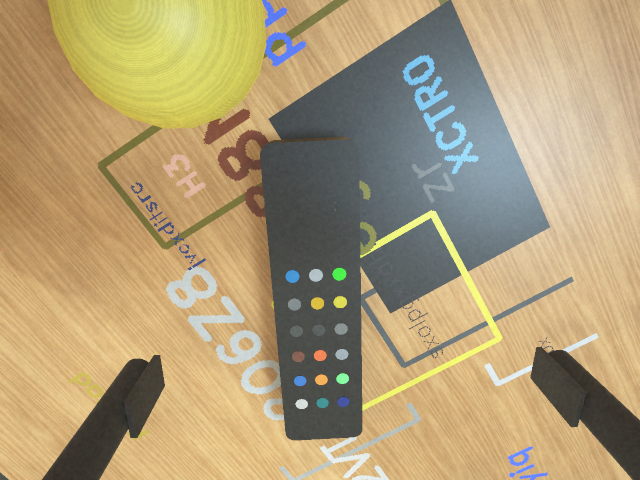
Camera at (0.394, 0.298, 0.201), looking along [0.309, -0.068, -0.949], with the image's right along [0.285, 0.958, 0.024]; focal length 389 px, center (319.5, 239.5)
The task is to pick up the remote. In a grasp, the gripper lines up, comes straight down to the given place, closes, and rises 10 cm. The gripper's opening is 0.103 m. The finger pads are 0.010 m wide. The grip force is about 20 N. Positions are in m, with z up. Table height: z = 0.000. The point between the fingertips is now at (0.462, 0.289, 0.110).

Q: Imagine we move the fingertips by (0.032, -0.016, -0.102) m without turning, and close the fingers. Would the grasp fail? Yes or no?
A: No
